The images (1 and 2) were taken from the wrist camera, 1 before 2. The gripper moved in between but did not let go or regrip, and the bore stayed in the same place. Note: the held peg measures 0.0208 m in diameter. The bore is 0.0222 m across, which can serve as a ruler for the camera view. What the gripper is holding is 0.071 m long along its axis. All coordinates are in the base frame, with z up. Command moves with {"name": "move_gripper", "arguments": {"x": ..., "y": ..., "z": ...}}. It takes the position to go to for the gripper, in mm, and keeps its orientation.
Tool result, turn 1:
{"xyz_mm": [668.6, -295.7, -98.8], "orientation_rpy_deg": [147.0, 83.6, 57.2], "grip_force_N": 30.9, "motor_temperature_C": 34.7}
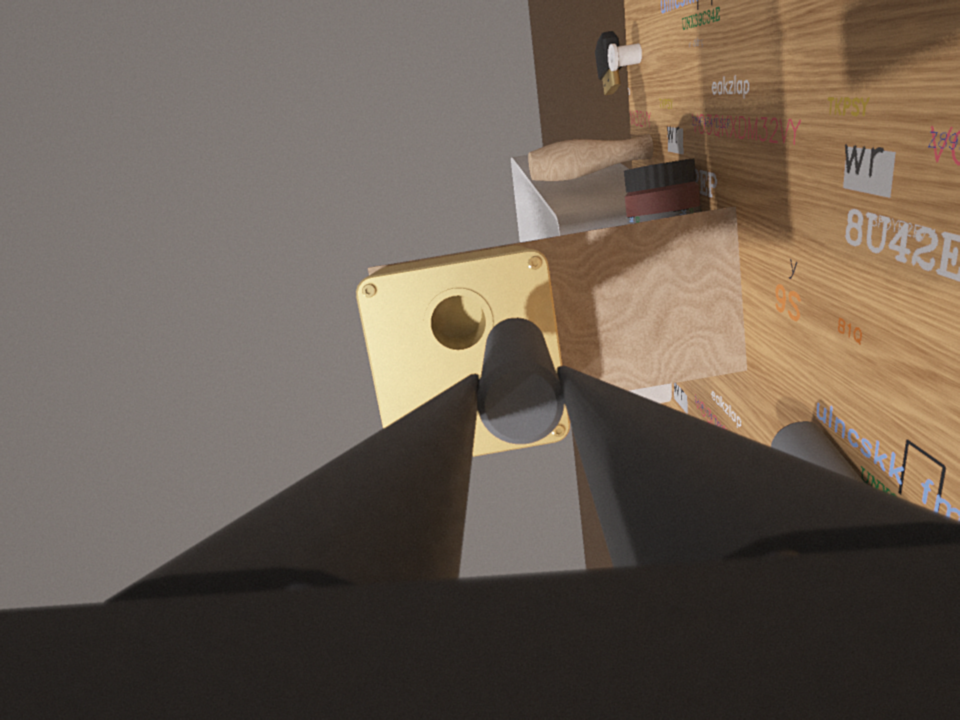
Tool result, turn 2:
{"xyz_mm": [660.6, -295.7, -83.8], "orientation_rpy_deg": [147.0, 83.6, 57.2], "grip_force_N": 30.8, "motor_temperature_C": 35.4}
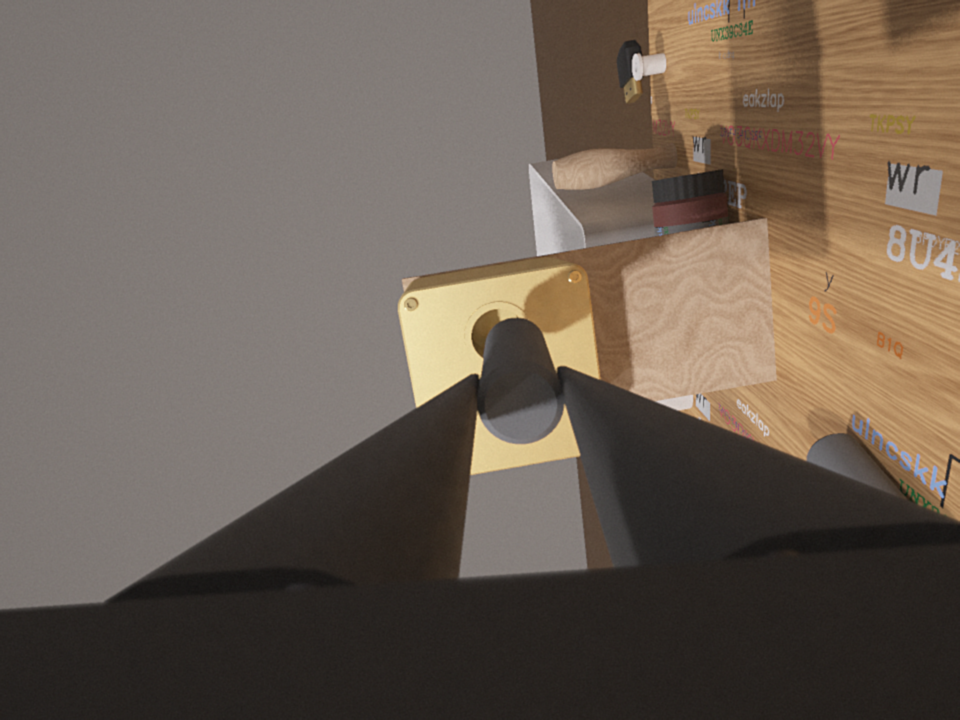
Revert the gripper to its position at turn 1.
{"name": "move_gripper", "arguments": {"x": 668.6, "y": -295.7, "z": -98.8}}
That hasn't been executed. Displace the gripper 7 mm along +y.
{"name": "move_gripper", "arguments": {"x": 660.6, "y": -288.7, "z": -83.8}}
